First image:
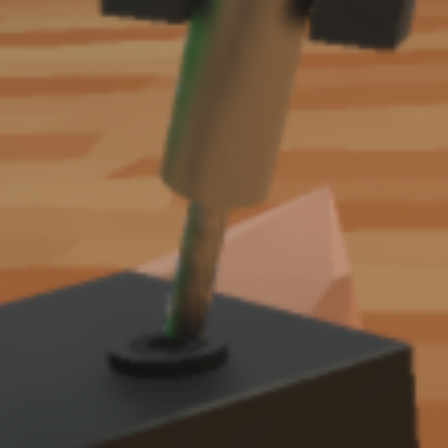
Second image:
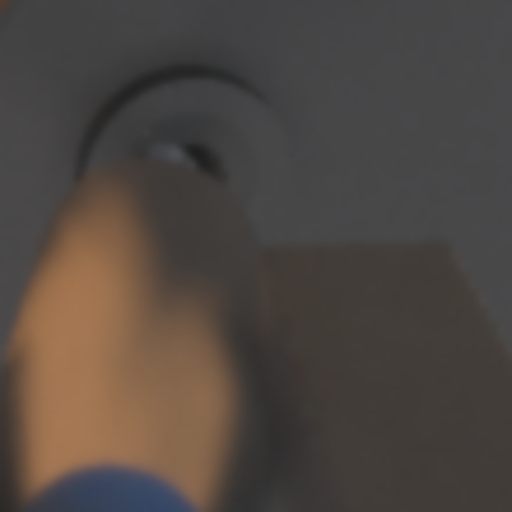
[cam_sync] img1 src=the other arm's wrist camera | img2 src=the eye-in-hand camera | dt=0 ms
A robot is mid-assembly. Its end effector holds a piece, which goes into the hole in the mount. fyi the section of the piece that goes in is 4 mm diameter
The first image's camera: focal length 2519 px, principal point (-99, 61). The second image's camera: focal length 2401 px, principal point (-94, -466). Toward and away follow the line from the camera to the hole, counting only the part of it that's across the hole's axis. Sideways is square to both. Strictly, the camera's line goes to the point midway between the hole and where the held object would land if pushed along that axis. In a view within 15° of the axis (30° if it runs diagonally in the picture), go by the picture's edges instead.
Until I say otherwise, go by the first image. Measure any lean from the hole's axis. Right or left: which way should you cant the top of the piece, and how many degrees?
Left, 14 degrees
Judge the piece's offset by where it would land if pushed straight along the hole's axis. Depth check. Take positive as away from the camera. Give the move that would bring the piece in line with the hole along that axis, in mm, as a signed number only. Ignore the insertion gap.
+1.1
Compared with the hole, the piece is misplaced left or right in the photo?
Right
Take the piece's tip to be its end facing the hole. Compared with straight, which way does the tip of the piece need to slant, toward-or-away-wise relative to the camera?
Toward the camera
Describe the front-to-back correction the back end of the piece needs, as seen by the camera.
Leaning away from the camera
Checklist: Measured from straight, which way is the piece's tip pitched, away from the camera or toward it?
The tip is pitched 17° away from the camera.
